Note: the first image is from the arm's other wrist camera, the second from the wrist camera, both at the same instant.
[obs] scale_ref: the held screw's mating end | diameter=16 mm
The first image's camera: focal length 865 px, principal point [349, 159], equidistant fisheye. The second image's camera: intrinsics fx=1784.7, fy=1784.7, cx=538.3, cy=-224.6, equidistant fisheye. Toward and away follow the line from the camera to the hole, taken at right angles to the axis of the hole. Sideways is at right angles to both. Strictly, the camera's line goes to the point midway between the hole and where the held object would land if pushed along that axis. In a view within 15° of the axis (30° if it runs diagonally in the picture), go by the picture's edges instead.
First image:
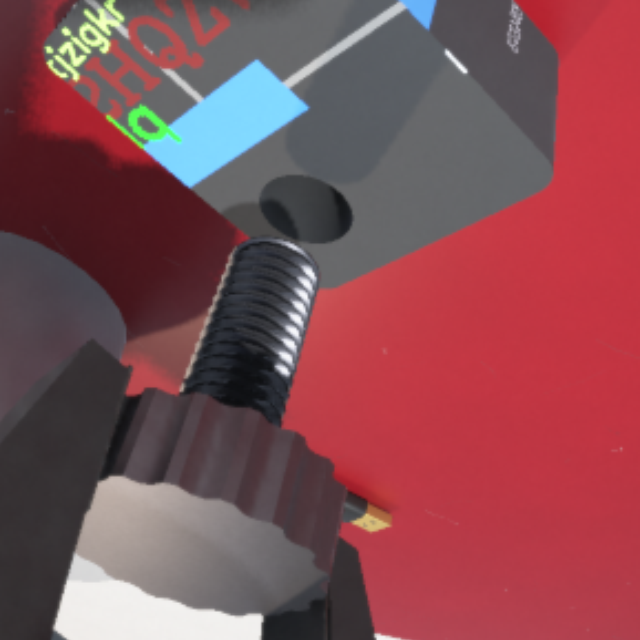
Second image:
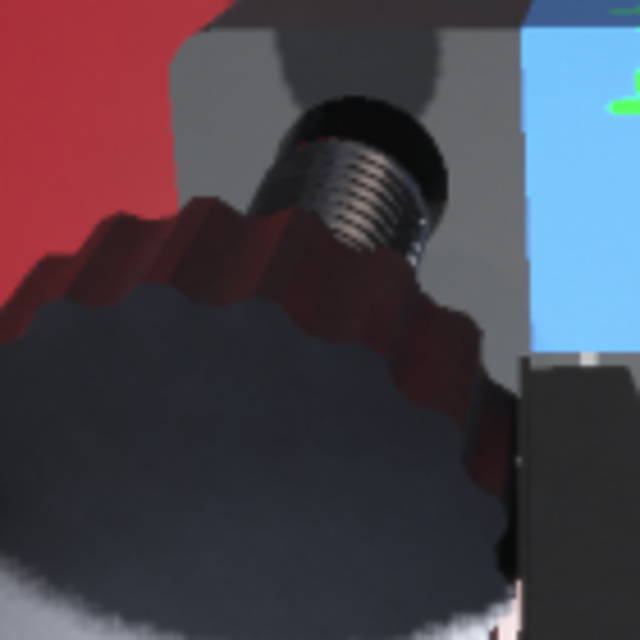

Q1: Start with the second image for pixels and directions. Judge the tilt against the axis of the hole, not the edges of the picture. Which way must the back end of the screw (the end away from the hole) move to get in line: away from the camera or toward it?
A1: Toward it
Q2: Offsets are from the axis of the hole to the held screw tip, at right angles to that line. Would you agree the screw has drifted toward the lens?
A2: Yes
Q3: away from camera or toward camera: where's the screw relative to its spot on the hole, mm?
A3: toward camera, 1.6 mm
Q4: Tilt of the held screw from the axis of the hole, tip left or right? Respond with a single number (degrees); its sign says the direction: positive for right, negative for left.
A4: -4
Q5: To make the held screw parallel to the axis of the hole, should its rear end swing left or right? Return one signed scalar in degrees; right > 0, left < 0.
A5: -4
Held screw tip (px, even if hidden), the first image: [275, 268]
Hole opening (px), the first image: [305, 210]
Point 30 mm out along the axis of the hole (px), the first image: [258, 344]
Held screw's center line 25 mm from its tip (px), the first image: [238, 383]
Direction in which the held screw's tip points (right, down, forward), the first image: [0.17, -0.60, 0.78]
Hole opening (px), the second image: [359, 182]
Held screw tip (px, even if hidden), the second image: [342, 217]
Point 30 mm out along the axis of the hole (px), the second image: [292, 290]
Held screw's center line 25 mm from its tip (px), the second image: [290, 345]
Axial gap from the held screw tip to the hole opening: 14.2 mm
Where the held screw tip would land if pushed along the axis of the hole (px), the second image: [370, 171]
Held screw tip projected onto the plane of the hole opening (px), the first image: [297, 209]
